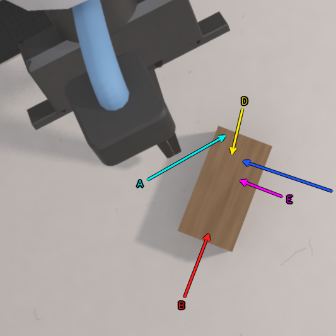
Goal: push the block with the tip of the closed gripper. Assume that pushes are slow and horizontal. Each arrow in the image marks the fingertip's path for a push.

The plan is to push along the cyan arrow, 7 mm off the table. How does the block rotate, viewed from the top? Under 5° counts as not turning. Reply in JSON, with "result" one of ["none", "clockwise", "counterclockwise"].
{"result": "clockwise"}
